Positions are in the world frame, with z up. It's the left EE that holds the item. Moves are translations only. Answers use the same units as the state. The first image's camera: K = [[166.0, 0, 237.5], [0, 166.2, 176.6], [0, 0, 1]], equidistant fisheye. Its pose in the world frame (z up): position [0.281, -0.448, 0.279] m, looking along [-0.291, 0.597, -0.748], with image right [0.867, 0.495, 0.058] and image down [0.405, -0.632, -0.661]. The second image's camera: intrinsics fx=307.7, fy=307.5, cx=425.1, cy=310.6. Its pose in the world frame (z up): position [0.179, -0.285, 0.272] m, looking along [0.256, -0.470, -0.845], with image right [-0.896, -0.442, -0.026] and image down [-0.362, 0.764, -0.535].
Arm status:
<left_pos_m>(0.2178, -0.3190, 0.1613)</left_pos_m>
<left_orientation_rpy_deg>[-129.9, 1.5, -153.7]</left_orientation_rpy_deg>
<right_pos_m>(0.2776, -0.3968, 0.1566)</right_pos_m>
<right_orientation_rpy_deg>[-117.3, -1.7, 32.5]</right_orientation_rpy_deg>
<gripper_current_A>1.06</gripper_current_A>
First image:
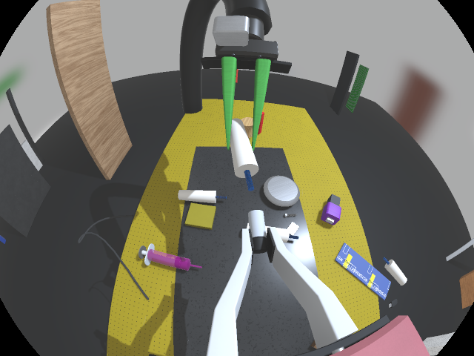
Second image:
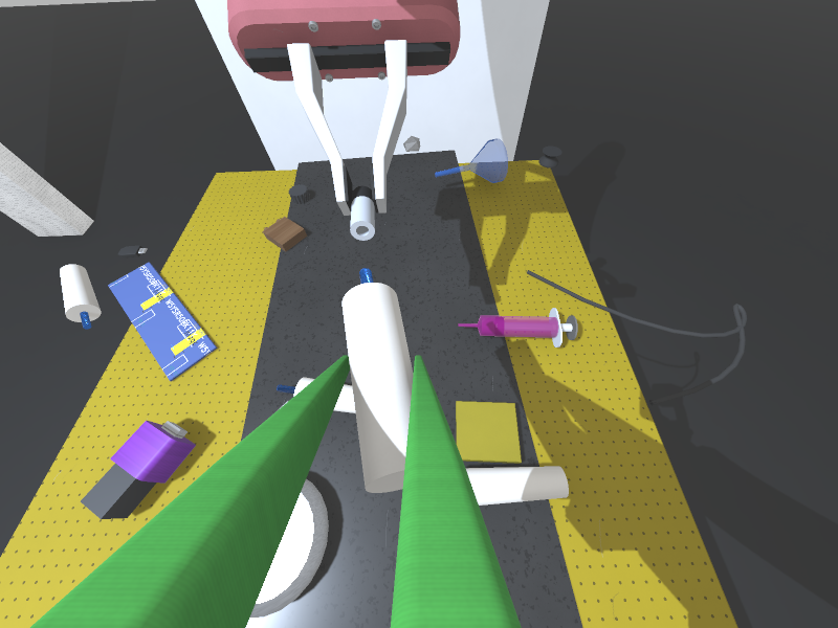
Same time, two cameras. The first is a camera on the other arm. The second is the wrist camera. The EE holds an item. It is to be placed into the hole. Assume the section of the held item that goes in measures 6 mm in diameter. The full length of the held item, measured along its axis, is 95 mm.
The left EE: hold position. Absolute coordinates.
(0.2178, -0.3190, 0.1613)
